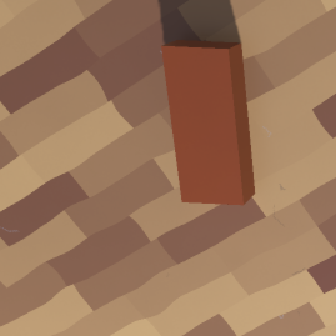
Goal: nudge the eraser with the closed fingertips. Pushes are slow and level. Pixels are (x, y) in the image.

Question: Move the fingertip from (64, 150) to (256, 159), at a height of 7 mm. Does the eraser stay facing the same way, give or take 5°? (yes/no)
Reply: no
